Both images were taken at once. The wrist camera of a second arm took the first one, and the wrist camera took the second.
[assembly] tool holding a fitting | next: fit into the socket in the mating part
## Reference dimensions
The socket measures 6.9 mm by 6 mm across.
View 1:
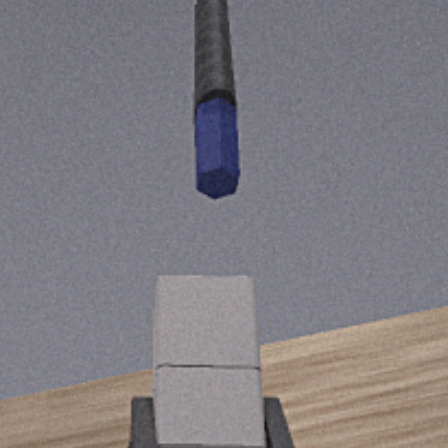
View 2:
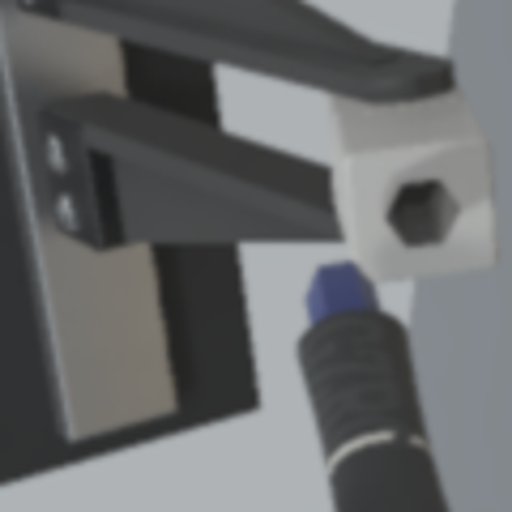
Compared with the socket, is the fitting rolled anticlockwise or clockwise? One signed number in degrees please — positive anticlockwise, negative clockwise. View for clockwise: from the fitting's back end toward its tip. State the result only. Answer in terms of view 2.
4
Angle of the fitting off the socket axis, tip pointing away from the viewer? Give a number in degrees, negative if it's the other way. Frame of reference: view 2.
0
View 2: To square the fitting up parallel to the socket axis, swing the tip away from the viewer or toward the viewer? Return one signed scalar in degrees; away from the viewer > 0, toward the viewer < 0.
0
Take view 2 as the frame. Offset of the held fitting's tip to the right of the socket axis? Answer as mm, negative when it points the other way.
-8.7
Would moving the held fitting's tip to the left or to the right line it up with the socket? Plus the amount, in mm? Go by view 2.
8.7 mm right
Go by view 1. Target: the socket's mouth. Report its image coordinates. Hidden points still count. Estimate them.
x=202, y=308
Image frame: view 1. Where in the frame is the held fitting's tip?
x=217, y=183
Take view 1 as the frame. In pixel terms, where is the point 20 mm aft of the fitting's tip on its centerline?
x=213, y=81
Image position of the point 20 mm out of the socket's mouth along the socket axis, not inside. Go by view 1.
x=199, y=196
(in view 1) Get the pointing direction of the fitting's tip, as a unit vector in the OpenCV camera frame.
[-0.04, 0.83, -0.55]
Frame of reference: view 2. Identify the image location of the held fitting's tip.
x=339, y=291
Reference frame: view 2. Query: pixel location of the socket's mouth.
x=422, y=213
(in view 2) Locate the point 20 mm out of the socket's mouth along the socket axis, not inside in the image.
x=450, y=285
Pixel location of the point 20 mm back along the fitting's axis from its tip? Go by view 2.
x=359, y=376
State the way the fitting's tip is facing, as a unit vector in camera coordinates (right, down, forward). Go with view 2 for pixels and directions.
[-0.02, -0.45, 0.89]
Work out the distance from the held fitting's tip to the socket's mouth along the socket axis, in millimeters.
13.4
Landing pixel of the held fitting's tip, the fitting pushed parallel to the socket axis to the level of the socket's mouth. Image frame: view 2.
x=328, y=242
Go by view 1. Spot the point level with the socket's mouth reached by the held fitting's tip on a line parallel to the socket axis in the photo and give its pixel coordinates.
x=221, y=262
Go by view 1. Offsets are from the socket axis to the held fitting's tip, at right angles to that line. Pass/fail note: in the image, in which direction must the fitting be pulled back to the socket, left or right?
Left
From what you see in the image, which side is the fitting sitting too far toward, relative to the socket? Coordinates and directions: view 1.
The right
